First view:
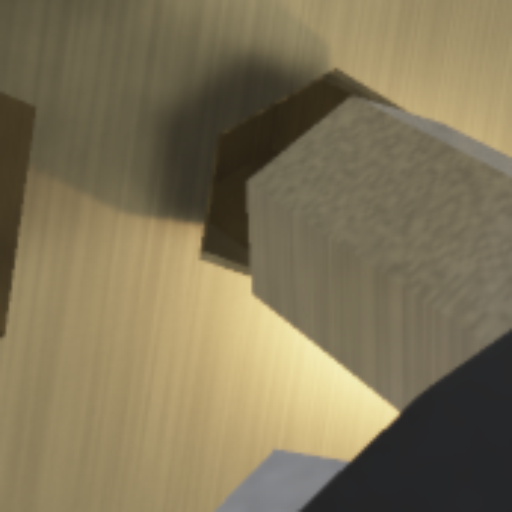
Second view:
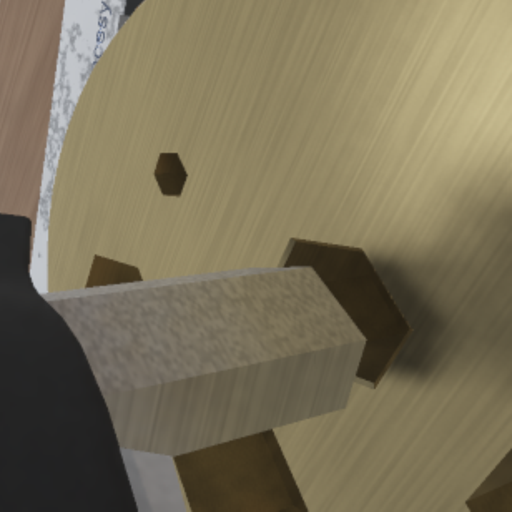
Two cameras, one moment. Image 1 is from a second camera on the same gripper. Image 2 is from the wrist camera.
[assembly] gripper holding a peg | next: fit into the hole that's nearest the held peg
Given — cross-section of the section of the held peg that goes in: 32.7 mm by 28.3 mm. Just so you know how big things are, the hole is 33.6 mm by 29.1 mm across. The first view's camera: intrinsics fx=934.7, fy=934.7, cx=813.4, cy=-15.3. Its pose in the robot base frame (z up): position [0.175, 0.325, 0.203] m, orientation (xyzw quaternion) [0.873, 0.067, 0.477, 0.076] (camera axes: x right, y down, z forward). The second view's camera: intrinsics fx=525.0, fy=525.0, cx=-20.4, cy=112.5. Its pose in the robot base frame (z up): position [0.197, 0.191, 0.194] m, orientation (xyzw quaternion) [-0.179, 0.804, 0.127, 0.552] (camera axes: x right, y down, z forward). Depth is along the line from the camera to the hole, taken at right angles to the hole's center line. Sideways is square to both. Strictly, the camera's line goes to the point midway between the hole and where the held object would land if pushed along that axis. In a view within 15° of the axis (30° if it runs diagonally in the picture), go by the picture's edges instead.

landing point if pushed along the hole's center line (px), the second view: [336, 322]
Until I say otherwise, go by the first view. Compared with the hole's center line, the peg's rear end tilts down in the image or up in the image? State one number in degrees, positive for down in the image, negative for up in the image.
1
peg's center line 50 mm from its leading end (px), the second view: [114, 366]
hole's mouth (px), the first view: [318, 182]
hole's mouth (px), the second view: [329, 307]
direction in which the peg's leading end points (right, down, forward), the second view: [0.93, 0.02, 0.37]
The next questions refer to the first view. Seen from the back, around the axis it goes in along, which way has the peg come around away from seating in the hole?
Counterclockwise
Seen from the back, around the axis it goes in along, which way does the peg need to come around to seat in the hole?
Clockwise
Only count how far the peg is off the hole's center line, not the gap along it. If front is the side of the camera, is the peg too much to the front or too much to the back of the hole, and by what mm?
Too much to the front, 3 mm.
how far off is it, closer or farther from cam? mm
closer, 3 mm
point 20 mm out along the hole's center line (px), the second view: [268, 320]
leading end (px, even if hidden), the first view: [351, 200]
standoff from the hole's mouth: 13 mm
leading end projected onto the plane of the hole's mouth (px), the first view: [302, 172]
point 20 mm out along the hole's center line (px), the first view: [394, 226]
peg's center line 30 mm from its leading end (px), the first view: [483, 283]
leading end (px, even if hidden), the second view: [296, 331]
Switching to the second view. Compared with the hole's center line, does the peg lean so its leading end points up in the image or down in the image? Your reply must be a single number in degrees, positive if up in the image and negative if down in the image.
-1
